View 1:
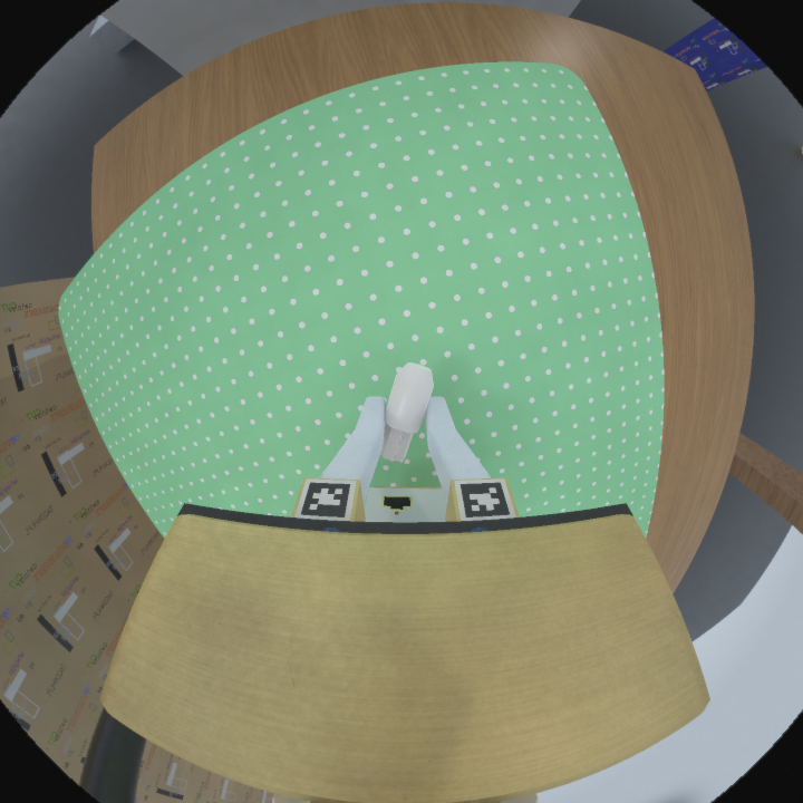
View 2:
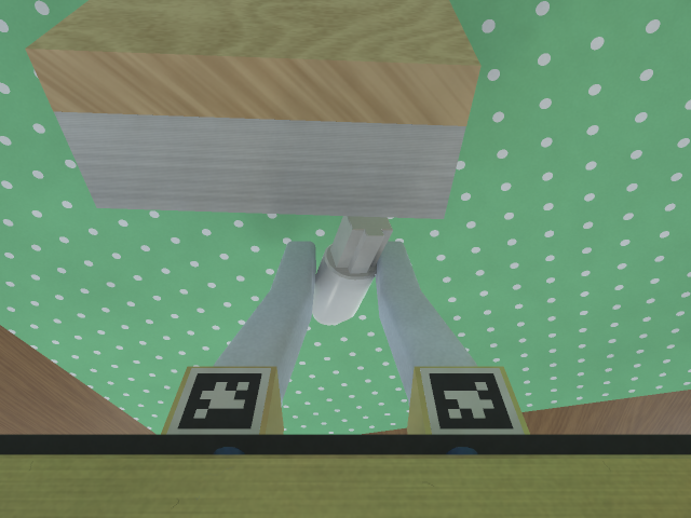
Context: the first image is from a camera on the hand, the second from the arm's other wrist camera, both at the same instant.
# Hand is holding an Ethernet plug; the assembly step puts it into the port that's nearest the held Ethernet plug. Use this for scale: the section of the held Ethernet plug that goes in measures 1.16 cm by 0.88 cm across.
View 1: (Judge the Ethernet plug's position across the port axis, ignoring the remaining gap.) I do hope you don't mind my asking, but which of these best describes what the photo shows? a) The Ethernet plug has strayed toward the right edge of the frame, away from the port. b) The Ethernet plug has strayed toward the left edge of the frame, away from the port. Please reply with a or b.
b

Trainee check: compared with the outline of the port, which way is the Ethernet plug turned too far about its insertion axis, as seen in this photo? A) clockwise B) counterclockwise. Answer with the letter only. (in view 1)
A

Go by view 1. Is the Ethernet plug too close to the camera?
No.

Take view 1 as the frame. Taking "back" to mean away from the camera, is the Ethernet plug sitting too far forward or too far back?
too far back

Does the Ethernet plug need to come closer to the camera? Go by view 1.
Yes.

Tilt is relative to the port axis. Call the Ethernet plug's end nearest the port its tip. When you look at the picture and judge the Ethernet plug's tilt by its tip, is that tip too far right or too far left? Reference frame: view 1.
The tip is too far left.
